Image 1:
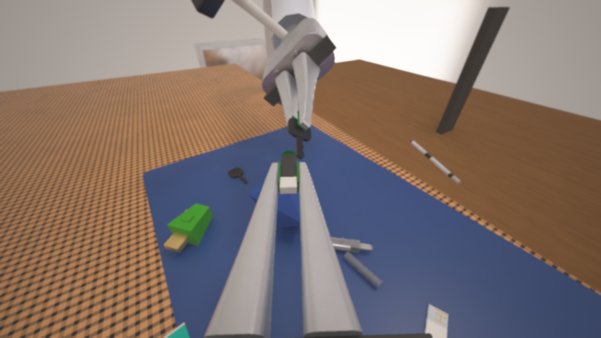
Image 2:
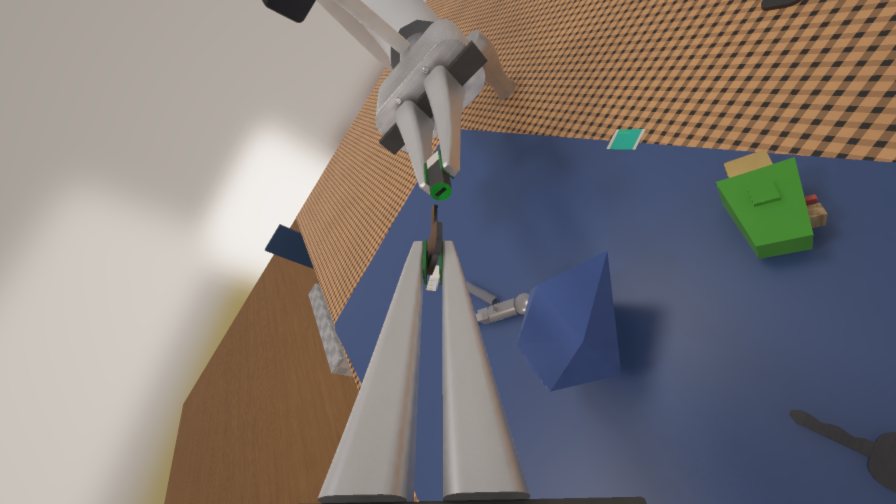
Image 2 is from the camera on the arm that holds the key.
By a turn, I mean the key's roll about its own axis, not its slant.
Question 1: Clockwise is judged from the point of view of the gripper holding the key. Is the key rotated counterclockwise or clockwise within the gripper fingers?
Clockwise
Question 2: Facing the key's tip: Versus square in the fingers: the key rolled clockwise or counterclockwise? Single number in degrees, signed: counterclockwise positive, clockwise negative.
17
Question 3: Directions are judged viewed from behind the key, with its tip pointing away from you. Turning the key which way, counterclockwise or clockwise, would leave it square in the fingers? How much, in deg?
Counterclockwise, 17 degrees
